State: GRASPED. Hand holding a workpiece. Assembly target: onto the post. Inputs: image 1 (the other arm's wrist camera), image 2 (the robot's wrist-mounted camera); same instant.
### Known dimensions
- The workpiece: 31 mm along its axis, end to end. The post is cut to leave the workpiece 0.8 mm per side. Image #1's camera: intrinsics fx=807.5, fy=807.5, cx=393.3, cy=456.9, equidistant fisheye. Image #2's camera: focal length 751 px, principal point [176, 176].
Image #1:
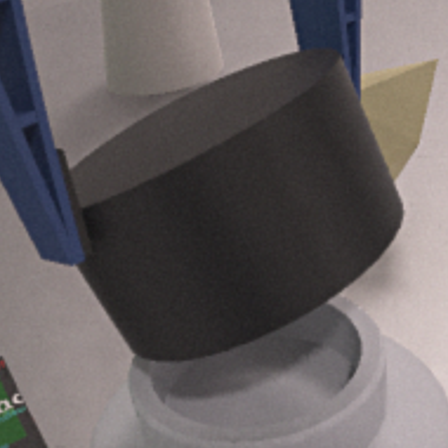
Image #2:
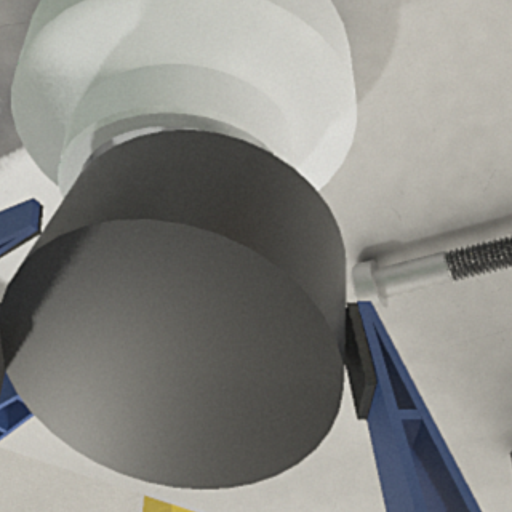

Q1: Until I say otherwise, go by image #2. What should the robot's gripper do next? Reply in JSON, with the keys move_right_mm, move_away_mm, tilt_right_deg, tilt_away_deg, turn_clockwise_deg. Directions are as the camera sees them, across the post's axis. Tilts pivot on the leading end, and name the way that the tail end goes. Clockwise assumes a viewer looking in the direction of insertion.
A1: {"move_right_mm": -5.5, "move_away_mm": 1.4, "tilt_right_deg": 9, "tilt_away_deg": 19, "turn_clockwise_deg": 0}
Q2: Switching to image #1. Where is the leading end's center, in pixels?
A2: [259, 264]
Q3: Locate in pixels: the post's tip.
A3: [254, 352]
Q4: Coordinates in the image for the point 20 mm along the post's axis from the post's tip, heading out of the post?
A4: [241, 267]
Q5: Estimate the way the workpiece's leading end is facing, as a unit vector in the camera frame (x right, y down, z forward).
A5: [0.35, 0.70, 0.62]
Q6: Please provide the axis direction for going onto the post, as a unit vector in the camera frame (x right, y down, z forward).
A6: [0.01, 0.69, 0.73]
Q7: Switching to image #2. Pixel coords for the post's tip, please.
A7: [175, 195]
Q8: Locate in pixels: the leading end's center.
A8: [197, 260]
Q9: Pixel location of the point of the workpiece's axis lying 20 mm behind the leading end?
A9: [177, 326]
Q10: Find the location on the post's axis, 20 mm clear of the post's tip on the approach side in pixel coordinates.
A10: [168, 273]
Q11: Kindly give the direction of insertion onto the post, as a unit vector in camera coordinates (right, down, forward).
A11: [0.07, -0.75, 0.66]
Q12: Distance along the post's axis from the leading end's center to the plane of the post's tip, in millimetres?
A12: 17.3 mm
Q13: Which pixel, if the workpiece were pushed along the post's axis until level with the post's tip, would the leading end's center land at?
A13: [201, 193]
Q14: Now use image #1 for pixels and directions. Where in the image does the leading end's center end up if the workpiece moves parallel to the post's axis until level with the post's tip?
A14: [269, 336]
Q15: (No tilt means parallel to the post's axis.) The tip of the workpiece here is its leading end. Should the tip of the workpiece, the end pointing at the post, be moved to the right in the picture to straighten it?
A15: No
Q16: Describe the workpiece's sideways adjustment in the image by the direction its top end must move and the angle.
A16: Right, 18°
